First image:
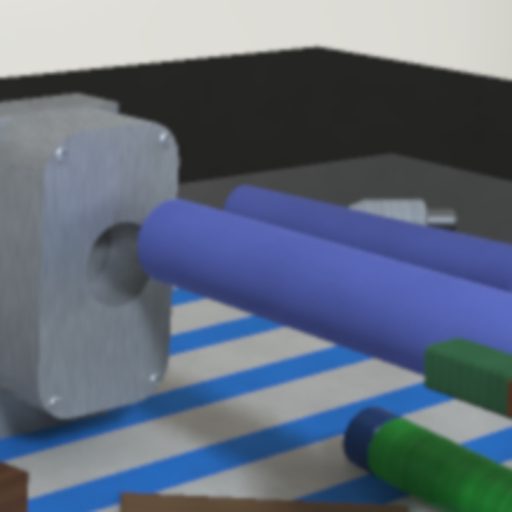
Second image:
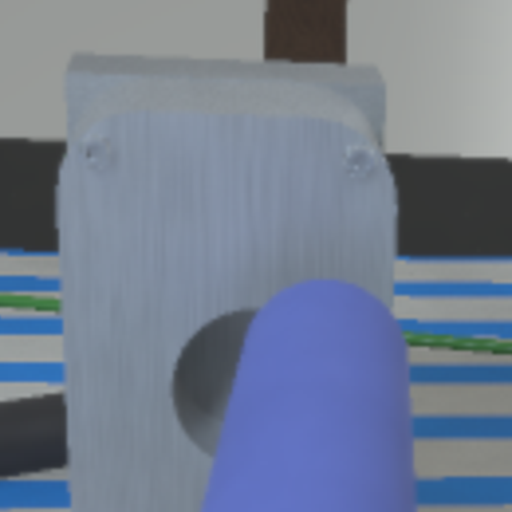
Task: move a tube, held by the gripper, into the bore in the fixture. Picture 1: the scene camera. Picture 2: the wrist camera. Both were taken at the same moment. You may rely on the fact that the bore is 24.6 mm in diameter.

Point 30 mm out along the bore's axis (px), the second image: (260, 462)
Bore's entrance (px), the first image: (120, 264)
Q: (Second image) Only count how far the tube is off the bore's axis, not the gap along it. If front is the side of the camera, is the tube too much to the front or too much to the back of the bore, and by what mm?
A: Too much to the front, 6.4 mm.
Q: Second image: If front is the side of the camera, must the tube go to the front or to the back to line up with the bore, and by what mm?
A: To the back, 6.4 mm.
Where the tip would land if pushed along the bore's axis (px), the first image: (147, 233)
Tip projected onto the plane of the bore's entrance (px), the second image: (321, 341)
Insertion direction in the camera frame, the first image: [-0.54, -0.23, 0.81]
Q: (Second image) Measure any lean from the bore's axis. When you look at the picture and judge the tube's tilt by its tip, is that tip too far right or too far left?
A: The tip is too far right.
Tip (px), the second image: (325, 362)
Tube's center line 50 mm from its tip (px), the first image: (293, 279)
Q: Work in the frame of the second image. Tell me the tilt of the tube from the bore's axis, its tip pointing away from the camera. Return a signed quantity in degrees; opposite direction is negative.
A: 2
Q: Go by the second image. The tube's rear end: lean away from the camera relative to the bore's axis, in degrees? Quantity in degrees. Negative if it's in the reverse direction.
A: -2
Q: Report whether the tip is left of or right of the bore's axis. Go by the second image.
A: Right
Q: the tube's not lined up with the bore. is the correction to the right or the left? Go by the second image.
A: to the left
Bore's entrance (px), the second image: (255, 391)
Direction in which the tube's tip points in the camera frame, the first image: [-0.47, -0.21, 0.86]
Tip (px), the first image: (172, 240)
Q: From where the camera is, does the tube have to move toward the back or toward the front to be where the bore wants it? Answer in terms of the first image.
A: front
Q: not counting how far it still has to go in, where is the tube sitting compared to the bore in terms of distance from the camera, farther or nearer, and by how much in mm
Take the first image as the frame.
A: farther, 6.0 mm
